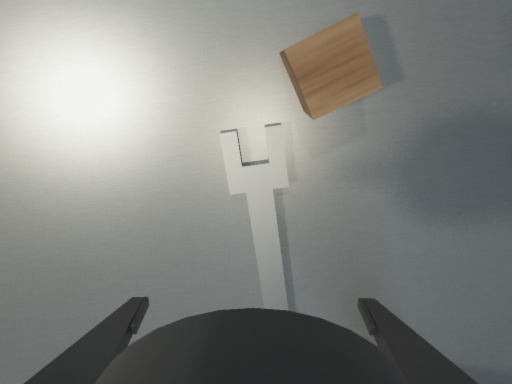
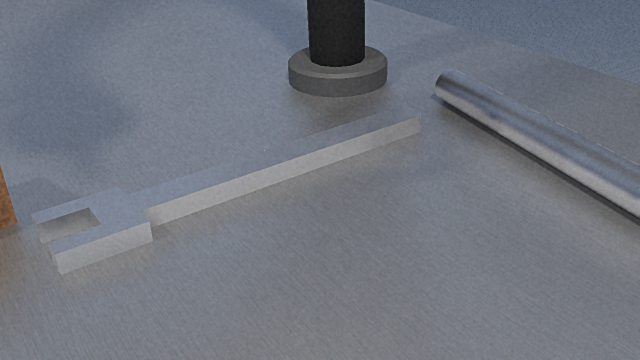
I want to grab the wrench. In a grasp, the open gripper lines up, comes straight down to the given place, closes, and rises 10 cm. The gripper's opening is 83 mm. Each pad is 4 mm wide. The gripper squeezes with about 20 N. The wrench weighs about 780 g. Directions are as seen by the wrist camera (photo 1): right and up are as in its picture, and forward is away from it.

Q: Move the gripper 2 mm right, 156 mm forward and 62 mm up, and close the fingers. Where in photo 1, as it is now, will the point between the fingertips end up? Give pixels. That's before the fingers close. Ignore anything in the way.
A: (256, 170)

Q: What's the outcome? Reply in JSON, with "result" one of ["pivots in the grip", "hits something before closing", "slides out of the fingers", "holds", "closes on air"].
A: {"result": "pivots in the grip"}
